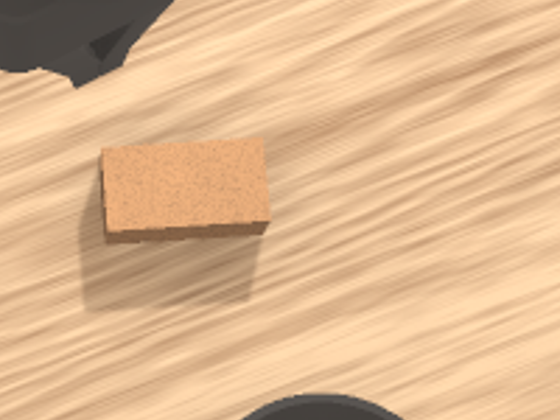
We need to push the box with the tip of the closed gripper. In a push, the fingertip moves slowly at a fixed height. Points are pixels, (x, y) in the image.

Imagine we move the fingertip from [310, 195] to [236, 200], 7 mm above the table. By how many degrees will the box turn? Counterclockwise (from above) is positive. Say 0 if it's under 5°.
0
